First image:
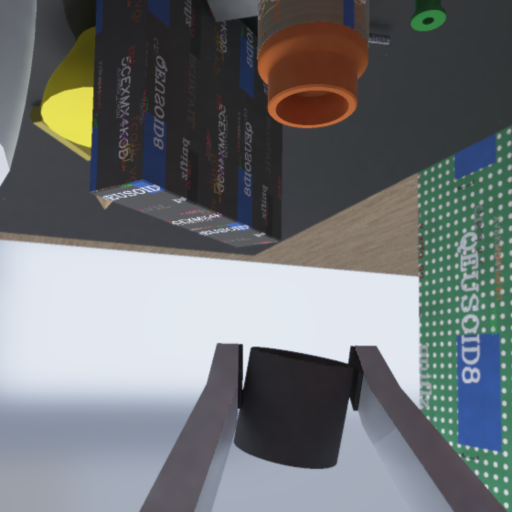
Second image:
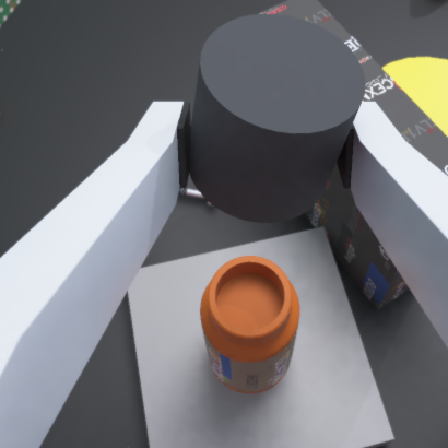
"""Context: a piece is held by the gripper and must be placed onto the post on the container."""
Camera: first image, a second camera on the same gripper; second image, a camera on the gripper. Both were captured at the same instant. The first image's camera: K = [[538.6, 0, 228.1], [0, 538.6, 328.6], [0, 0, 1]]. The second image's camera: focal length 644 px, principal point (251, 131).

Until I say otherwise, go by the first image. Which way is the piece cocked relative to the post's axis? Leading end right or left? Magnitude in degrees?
Right, 10°
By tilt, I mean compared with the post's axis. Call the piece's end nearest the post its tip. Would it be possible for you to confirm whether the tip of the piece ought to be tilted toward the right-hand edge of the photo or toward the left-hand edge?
It ought to be tilted toward the left-hand edge.
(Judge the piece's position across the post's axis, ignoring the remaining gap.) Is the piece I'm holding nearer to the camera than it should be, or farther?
It's farther than it should be.
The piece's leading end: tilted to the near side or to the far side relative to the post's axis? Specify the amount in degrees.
Near side, 6°
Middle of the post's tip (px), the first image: (311, 109)
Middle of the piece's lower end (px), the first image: (302, 356)
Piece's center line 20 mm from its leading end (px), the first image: (290, 417)
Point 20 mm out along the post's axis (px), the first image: (311, 169)
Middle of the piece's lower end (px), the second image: (257, 162)
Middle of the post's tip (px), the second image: (249, 294)
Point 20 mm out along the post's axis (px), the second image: (249, 272)
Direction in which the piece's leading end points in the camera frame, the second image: [-0.16, 0.64, 0.75]
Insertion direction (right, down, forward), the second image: [0.00, 0.55, 0.83]
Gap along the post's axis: 79 mm
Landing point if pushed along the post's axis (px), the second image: (255, 283)
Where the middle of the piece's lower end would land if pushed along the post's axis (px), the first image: (304, 114)
